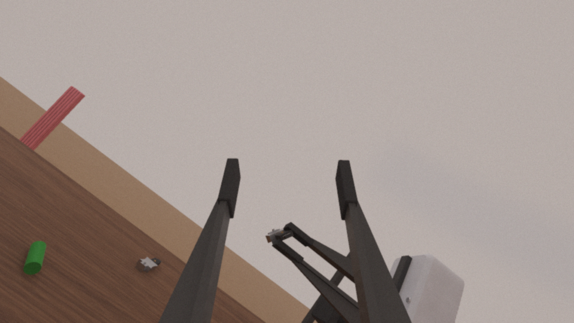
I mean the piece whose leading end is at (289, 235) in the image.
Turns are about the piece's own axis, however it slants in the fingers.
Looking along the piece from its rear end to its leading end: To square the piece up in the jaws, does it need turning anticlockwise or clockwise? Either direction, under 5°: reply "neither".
clockwise

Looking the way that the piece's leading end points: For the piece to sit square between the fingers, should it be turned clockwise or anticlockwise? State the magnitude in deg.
clockwise, 31°

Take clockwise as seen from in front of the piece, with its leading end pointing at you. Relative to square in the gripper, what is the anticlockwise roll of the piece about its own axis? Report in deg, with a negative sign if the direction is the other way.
-31
